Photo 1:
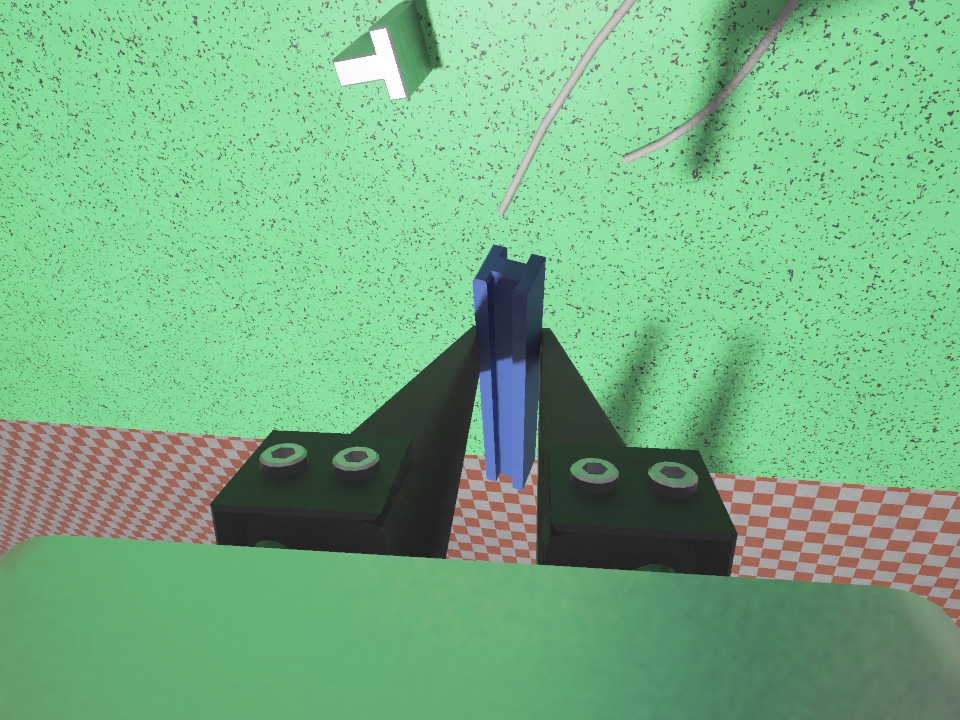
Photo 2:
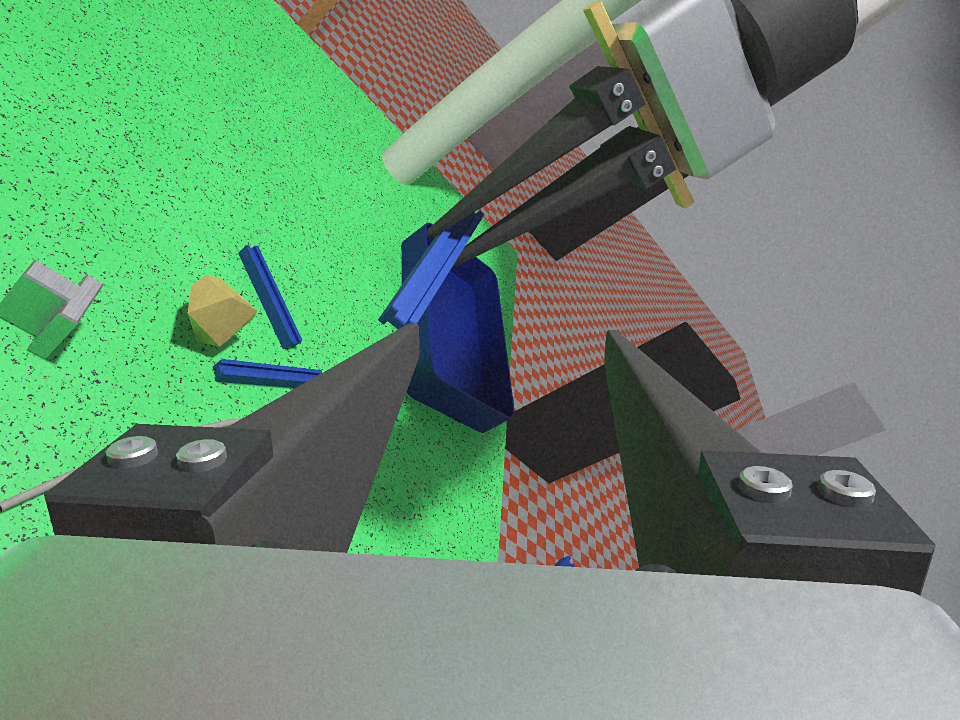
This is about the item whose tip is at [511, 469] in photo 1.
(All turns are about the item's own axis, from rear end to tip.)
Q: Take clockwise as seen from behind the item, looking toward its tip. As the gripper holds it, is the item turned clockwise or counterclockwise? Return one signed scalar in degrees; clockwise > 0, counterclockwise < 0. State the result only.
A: 17
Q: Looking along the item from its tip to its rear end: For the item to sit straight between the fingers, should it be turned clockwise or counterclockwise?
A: clockwise
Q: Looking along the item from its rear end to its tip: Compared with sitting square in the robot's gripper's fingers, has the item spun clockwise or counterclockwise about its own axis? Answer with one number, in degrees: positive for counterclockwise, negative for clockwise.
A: -17
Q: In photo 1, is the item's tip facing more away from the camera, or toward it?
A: away
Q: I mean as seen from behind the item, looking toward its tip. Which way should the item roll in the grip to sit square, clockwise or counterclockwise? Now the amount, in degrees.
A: counterclockwise, 17 degrees
